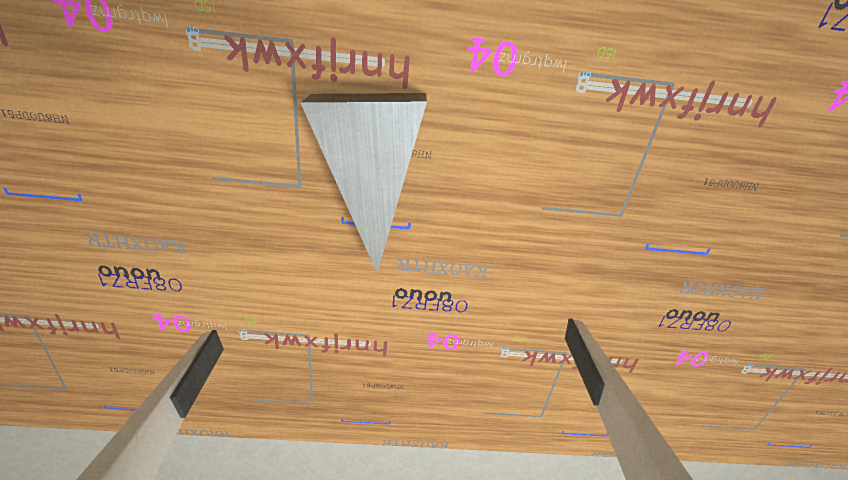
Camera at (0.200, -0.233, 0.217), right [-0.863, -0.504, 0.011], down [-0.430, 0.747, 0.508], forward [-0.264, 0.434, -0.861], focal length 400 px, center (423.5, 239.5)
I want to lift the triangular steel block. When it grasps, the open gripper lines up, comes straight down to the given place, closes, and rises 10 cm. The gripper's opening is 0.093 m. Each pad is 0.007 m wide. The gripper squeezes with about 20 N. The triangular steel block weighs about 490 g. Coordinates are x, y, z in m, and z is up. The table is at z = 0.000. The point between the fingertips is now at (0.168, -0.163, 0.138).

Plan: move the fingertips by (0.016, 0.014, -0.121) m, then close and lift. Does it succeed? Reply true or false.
true

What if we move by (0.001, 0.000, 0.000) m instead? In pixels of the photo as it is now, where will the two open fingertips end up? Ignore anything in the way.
(218, 338) and (564, 327)

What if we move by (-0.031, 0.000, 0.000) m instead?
(327, 378) and (648, 368)

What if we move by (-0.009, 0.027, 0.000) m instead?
(225, 407) and (530, 397)

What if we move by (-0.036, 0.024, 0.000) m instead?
(311, 427) and (603, 418)

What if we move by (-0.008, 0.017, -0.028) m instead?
(263, 322) and (526, 314)

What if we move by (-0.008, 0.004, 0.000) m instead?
(246, 360) and (579, 349)

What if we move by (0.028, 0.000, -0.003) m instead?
(116, 289) and (476, 277)

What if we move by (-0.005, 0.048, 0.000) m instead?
(194, 439) and (480, 430)
